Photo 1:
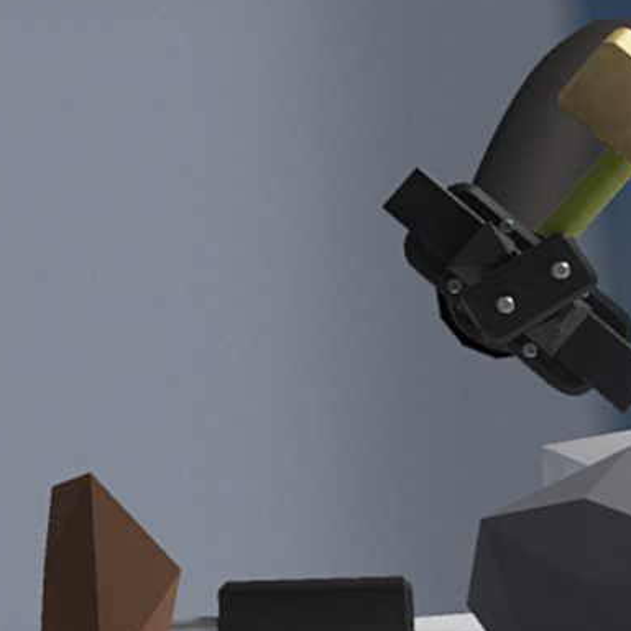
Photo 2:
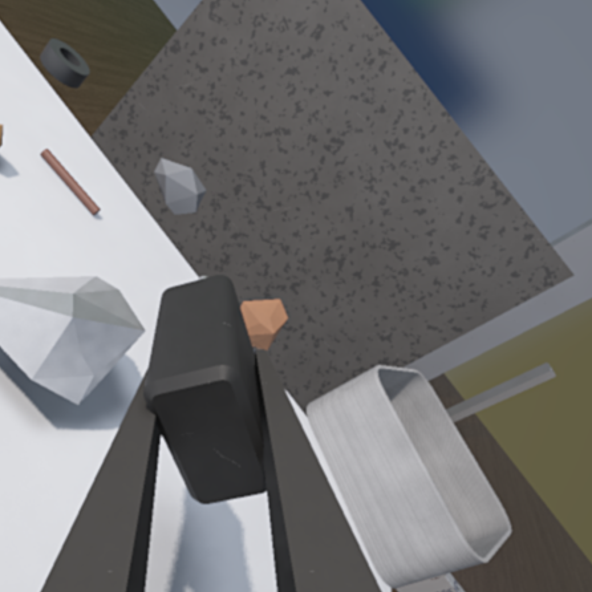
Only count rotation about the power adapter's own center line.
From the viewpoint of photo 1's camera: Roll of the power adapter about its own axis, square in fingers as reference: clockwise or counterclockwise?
Clockwise
